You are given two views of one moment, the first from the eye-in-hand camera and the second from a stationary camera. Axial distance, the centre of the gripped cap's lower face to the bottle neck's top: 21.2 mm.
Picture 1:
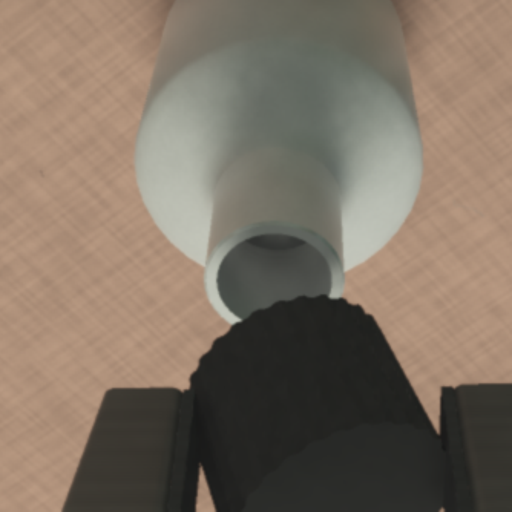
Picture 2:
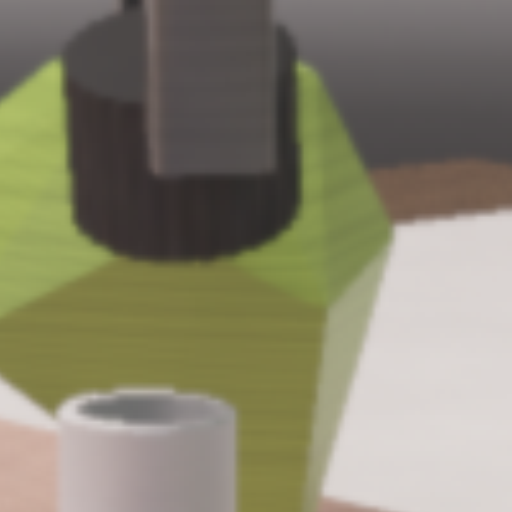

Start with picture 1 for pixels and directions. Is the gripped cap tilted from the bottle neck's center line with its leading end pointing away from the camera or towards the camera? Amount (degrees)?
4 degrees towards
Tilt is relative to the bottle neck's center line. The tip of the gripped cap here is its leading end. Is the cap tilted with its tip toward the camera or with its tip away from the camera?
It's tilted 4° with its tip toward the camera.
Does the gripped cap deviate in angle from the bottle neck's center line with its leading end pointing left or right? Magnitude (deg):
20 degrees left
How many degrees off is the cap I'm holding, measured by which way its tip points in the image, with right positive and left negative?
-20°
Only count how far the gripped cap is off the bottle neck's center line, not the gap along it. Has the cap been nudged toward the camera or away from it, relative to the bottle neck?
Toward it
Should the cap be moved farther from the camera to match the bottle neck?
Yes
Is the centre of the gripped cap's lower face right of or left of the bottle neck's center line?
Right
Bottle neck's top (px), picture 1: [274, 281]
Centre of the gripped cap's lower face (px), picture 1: [286, 378]
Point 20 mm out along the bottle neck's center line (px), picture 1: [269, 396]
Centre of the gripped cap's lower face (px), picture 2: [186, 207]
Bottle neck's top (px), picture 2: [147, 409]
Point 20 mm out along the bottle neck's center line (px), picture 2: [147, 216]
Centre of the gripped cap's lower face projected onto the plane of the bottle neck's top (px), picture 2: [185, 412]
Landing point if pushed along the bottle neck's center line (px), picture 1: [289, 257]
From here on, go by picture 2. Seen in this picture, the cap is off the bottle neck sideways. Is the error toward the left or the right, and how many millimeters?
Toward the right, 4 mm
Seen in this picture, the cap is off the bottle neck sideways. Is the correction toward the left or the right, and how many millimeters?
Toward the left, 4 mm
